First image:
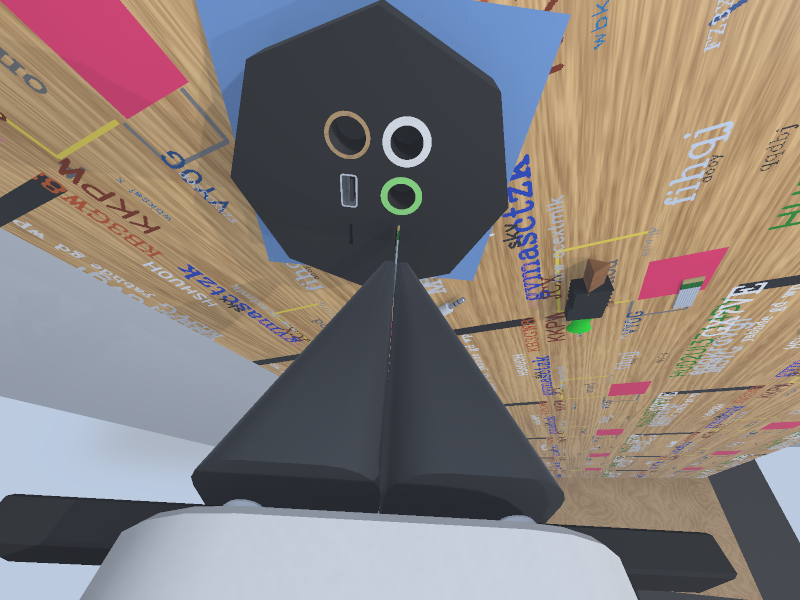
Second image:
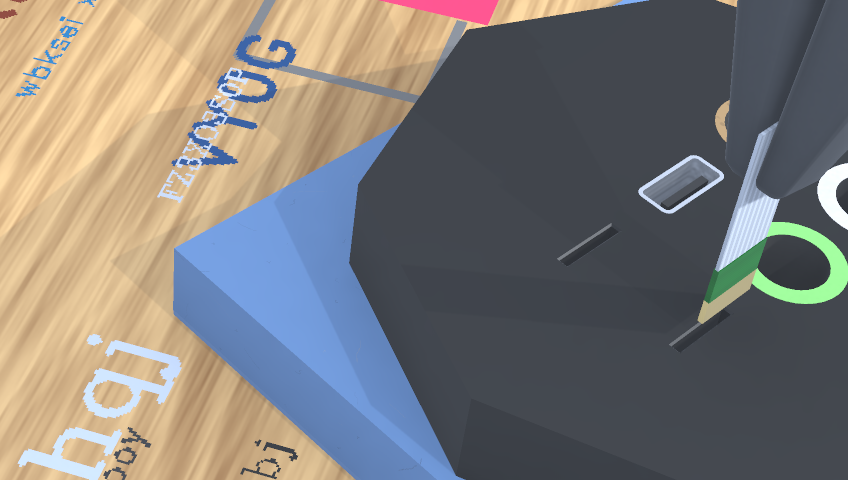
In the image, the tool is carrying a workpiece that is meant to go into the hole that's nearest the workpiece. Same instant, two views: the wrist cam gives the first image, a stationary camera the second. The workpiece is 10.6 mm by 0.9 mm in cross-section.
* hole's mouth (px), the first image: (397, 239)
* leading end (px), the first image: (397, 235)
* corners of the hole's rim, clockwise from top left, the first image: (396, 228), (399, 228), (397, 249), (394, 248)
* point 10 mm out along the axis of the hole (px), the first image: (395, 253)
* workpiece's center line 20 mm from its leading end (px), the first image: (395, 266)
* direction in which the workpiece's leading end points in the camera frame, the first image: [0.03, -0.74, 0.68]
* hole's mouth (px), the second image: (701, 328)
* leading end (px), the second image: (723, 304)
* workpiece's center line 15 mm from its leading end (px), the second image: (750, 226)
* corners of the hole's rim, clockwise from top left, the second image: (671, 344), (722, 307), (731, 313), (680, 351)
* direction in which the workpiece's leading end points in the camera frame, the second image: [-0.11, 0.71, 0.69]
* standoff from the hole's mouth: 3 mm
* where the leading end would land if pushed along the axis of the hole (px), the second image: (719, 316)
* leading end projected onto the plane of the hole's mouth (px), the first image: (398, 232)
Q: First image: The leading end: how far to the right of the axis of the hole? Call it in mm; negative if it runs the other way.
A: 0
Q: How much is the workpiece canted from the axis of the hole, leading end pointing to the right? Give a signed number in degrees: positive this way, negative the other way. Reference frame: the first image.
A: -0.1
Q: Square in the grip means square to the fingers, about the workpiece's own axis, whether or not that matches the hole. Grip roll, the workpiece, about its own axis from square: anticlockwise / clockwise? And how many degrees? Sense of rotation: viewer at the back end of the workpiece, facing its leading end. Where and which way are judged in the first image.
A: 0.0°
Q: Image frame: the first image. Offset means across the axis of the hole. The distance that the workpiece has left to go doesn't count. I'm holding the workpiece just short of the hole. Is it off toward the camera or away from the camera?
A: It's off toward the camera.
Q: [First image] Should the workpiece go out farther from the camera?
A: Yes
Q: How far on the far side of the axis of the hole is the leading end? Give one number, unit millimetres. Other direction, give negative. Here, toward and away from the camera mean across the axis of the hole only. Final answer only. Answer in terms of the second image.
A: 3
